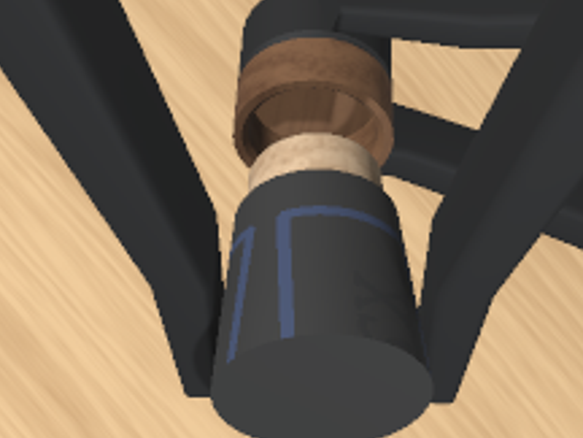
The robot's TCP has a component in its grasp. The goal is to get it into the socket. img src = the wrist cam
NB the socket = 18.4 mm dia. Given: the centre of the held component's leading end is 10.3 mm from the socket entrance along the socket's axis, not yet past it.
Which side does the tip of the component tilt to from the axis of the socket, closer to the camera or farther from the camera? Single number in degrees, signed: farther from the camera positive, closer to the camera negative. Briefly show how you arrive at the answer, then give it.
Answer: If it were straight, the component would be seen about 47° from end-on
It's seen about 48° from end-on
Its back end leans 48 - 47 = 1° farther from the camera, so its tip points closer to the camera
Final answer: -1
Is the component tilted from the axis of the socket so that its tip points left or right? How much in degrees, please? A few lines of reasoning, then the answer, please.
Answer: Tip at [315, 176]
30 mm back along its center line: [320, 360]
If it were straight, that would be at [309, 356]
The difference has a component of 12.1 px right
At about 8.28 px/mm, that's 12.1 / 8.28 = 1.5 mm
Its back end leans asin(1.5 / 30) = 3° that way, so its tip points left
Final answer: 3 deg left
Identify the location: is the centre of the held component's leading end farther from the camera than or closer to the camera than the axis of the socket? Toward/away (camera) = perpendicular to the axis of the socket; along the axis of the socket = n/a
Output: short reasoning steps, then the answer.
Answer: Tip at [315, 176], socket at [312, 138]
Gap along the axis ≈ 10.3 mm
Pushed straight in, it lands at [316, 123]
Its miss has a component of 14.8 px closer to the camera
Scale that way ≈ 4.93 px/mm
Offset = 14.8 / 4.93 = 3.0 mm
Final answer: closer
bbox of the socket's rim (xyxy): [248, 92, 377, 181]
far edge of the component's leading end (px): [313, 215]
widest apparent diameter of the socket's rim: 130 px
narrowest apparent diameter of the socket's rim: 89 px
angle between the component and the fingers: 92 deg
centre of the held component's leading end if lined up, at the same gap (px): [311, 190]
